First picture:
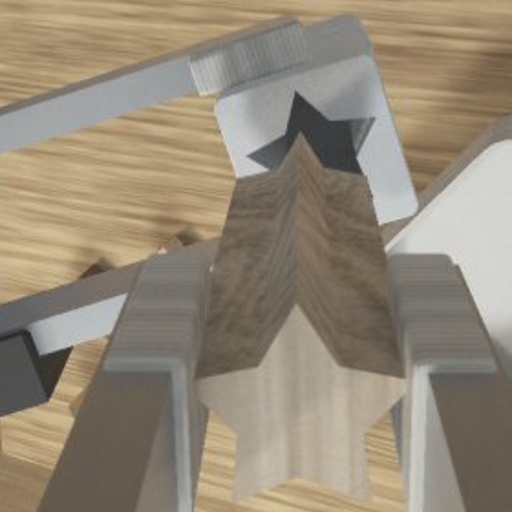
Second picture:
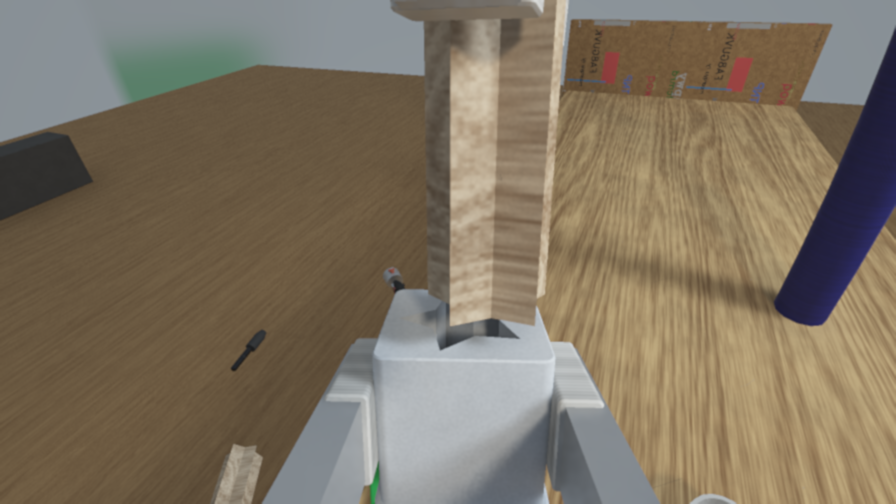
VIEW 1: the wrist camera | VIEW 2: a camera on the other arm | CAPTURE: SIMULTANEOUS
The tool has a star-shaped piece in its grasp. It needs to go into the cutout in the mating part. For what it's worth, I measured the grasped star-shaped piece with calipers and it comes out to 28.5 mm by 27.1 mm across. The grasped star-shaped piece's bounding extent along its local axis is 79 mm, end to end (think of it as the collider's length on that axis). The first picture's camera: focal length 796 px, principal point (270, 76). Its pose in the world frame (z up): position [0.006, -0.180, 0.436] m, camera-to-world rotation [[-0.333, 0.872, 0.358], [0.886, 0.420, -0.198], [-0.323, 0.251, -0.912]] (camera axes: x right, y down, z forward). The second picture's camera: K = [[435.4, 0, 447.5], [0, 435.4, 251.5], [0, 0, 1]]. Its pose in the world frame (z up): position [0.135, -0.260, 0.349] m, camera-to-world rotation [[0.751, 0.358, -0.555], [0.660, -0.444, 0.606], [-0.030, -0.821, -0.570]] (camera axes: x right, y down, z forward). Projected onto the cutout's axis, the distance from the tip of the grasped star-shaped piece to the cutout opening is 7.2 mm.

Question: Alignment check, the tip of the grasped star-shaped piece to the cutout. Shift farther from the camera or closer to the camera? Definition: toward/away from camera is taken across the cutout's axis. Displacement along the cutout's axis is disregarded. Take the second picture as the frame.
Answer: farther

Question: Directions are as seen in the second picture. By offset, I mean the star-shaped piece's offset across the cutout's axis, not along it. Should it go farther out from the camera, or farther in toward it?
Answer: Farther out from the camera, 5.1 mm.

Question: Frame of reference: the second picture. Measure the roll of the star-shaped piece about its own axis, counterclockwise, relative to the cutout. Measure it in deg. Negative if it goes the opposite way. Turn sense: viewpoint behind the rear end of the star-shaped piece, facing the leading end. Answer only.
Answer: -16.1

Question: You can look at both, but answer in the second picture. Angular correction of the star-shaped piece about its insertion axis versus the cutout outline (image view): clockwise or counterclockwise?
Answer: counterclockwise

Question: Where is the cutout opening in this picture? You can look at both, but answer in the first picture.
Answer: (316, 157)

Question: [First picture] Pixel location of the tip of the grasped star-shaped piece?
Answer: (302, 197)

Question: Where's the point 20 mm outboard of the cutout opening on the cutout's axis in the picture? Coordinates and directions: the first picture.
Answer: (318, 185)

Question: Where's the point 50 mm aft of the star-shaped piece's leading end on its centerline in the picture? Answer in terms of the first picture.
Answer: (300, 304)

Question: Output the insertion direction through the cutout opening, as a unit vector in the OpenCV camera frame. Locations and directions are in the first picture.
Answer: [0.04, -0.19, 0.98]

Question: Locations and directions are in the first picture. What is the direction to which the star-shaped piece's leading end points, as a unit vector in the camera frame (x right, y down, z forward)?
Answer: [0.04, -0.19, 0.98]

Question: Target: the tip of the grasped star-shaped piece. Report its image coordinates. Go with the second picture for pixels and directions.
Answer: (487, 302)

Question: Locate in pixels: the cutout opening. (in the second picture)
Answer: (463, 319)

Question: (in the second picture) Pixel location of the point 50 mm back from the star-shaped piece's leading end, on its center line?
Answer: (494, 71)

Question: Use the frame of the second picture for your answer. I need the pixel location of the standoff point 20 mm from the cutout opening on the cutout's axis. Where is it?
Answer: (464, 242)

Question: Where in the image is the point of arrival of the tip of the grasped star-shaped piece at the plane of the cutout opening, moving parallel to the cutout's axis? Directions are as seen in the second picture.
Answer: (486, 329)

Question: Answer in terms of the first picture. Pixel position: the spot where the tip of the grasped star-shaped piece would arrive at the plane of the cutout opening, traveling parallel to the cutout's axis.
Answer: (302, 186)

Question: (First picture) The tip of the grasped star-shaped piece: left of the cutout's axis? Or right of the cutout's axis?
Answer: left

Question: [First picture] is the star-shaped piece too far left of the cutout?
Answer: yes
